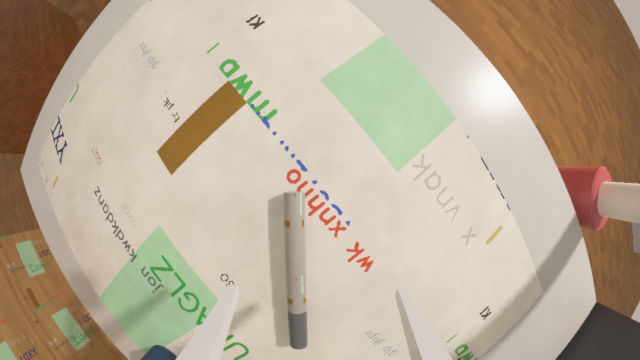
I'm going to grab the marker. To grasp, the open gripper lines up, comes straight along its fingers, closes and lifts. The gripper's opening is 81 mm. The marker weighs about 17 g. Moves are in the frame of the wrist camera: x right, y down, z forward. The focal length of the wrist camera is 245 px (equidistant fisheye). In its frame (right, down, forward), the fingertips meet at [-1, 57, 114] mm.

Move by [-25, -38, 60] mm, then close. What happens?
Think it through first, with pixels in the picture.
Open fingertips: [230, 203] and [339, 207]
Their height above the table: 19 mm
Way in: clear.
Between the pads: nothing. They close 2 mm short of it.
Answer: The fingers miss it, and close on air.

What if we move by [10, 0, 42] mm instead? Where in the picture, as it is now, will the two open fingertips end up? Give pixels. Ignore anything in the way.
[272, 263] and [391, 264]

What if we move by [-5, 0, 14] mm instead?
[238, 277] and [380, 281]

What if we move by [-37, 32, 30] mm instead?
[207, 305] and [323, 316]

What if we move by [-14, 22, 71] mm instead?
[251, 276] and [351, 279]
